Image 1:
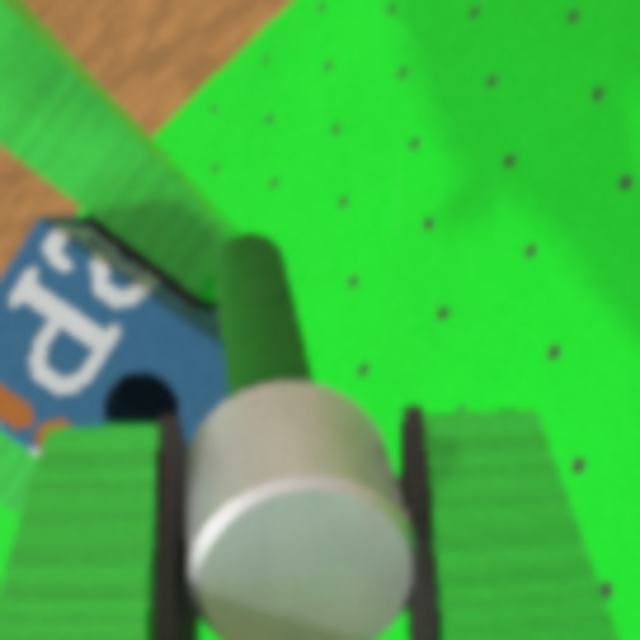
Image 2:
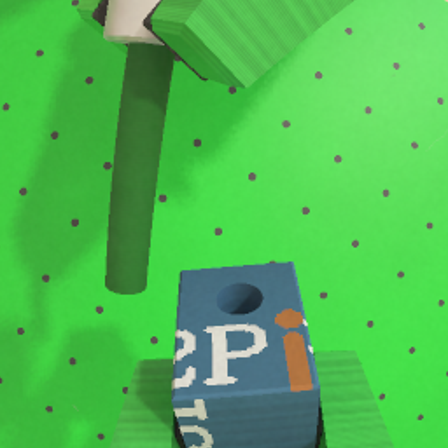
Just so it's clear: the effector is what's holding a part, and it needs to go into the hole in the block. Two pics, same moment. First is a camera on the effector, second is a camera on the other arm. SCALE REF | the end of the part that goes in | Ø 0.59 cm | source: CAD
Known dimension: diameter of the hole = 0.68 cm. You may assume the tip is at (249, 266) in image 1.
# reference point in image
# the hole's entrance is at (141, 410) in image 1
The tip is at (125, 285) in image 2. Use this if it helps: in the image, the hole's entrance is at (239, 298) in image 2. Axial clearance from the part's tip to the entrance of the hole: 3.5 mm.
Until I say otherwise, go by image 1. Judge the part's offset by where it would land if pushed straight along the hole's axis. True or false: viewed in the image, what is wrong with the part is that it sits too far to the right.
True
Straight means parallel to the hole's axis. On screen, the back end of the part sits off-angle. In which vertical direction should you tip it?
Up
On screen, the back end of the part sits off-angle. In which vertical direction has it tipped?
Down
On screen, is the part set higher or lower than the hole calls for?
higher
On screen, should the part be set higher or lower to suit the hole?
lower
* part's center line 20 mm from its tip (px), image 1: (268, 374)
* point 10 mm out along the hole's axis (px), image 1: (129, 429)
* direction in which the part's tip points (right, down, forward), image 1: [-0.16, -0.40, 0.90]
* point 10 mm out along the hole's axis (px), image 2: (234, 241)
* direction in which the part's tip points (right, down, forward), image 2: [-0.19, 0.89, 0.42]
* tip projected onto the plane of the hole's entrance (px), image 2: (131, 303)
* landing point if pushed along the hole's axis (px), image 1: (250, 264)
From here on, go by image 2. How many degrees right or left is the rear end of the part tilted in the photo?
16° right.
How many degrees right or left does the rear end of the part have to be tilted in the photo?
16° left.
